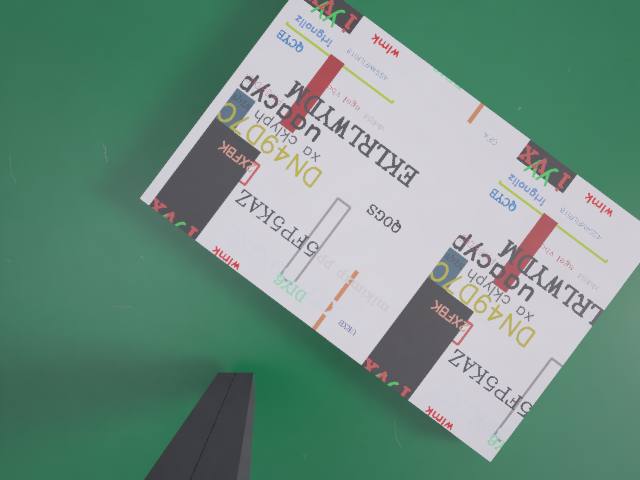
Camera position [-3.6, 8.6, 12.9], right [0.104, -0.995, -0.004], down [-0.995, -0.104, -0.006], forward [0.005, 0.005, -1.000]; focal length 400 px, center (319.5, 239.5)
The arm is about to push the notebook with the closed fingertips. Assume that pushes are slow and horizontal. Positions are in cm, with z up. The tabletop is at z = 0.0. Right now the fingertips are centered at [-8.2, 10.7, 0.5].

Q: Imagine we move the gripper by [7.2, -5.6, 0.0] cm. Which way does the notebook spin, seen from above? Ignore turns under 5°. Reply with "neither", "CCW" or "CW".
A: neither
